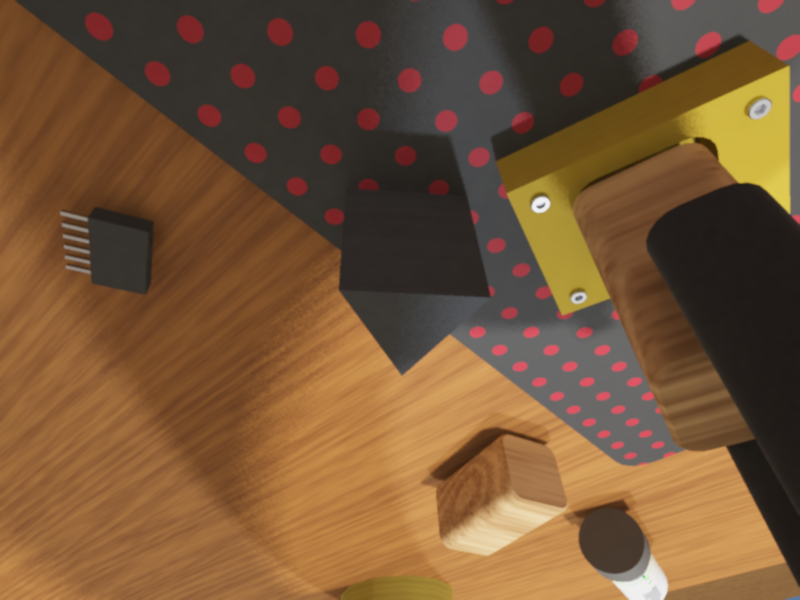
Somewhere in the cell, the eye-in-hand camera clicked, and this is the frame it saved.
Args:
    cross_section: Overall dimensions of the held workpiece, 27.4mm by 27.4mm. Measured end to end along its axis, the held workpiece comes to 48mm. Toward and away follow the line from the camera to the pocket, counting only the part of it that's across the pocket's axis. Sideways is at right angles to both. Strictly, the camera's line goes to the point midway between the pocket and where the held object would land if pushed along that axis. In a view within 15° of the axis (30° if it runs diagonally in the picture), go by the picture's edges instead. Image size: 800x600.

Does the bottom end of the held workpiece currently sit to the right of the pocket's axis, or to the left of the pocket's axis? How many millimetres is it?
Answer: left, 1.0 mm
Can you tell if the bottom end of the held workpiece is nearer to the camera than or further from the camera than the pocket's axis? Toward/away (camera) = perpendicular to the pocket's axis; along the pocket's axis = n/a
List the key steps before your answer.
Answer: Tip at (646, 213), pocket at (651, 211)
Gap along the axis ≈ 1.7 mm
Pushed straight in, it lands at (643, 209)
Its miss has a component of 5.5 px nearer to the camera
Scale that way ≈ 3.36 px/mm
Offset = 5.5 / 3.36 = 1.6 mm
So: nearer
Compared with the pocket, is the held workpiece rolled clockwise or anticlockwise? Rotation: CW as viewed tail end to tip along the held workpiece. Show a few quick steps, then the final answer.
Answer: Across its tip, its midline runs from (588, 238) to (710, 186)
Matched to the pocket, that would run from (587, 236) to (710, 189)
So it's rolled about 3° anticlockwise
So: anticlockwise
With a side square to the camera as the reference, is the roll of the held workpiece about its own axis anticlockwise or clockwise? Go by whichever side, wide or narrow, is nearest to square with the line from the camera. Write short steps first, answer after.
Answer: Across its tip, its midline runs from (588, 238) to (710, 186)
Square to the camera, that would run from (591, 244) to (707, 179)
So it's rolled about 9° clockwise
So: clockwise
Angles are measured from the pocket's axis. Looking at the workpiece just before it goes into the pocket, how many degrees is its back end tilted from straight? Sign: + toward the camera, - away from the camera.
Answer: +2°
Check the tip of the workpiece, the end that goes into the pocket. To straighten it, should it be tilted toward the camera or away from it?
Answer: Toward the camera
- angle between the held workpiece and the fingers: 0°
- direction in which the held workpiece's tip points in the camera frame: [0.00, -0.69, 0.73]
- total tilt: 2°
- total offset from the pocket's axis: 1.9 mm
